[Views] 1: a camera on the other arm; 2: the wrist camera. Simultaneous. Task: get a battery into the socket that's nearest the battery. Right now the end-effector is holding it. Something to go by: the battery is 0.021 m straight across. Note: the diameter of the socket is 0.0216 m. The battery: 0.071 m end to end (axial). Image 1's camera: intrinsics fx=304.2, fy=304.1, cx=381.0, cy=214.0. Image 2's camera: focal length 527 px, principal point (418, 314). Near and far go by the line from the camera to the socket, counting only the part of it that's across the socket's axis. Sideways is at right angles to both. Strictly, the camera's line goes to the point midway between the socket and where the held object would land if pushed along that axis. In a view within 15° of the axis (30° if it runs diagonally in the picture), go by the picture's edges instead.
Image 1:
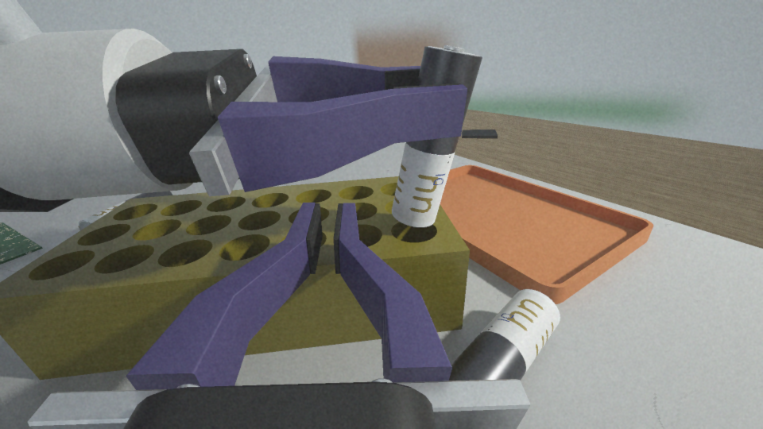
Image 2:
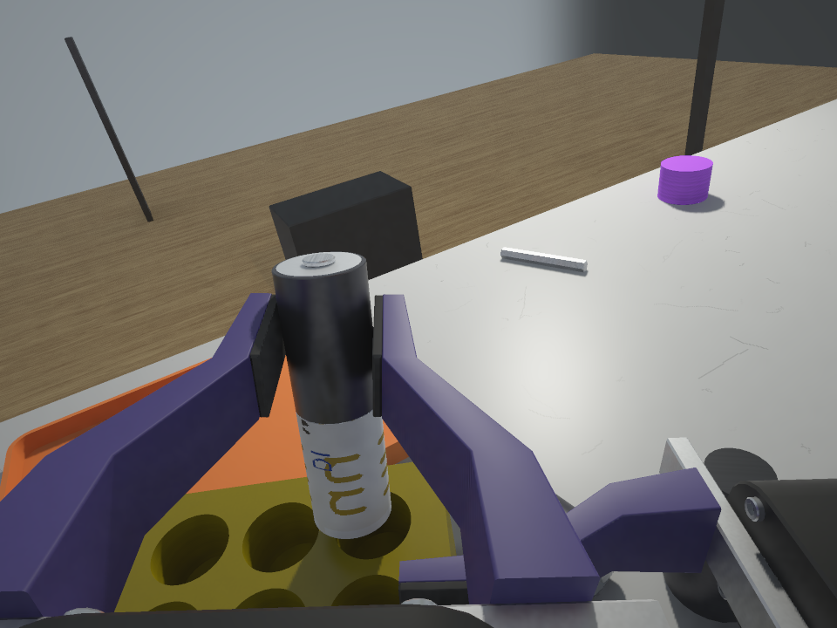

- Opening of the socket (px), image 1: (413, 230)
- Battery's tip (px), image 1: (413, 215)
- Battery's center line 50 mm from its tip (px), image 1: (439, 107)
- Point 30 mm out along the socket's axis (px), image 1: (413, 169)
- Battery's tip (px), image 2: (353, 510)
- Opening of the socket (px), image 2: (372, 522)
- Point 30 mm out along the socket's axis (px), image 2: (349, 448)
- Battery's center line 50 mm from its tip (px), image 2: (330, 344)
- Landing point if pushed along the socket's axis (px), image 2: (357, 523)
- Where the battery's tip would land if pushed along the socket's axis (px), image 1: (413, 225)
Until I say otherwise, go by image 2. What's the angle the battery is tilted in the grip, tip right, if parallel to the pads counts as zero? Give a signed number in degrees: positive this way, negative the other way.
+5
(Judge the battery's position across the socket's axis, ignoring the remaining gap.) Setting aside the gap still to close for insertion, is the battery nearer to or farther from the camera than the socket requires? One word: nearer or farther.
farther
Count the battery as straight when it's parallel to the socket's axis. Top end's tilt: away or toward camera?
away
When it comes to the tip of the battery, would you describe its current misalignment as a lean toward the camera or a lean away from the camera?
Toward
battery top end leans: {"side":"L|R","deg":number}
{"side":"R","deg":8}
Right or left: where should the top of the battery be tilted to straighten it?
left
